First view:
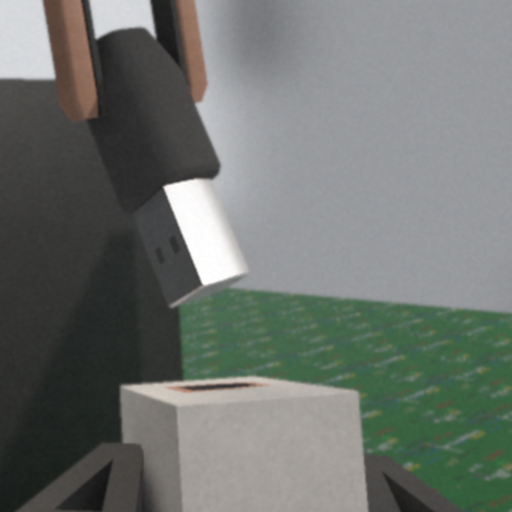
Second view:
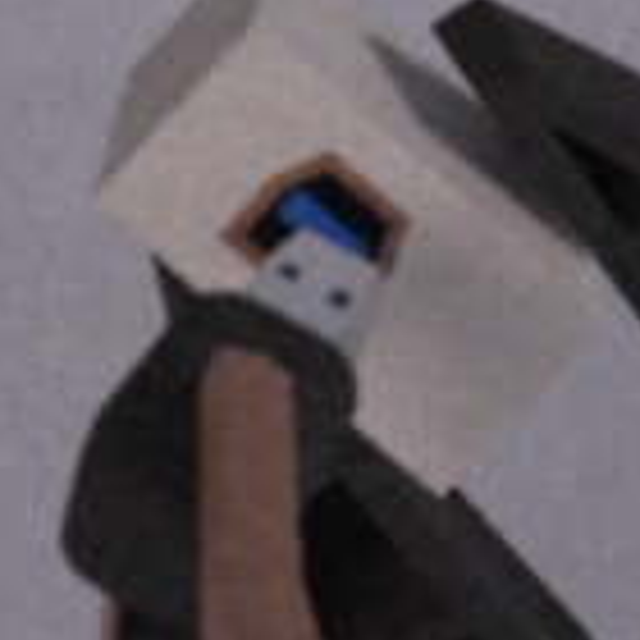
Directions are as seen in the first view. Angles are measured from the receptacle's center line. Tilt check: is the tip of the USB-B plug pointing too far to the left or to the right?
right

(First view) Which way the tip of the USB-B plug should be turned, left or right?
It should be turned to the left.

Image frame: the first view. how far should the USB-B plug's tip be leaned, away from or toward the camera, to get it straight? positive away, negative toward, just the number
+5.0°
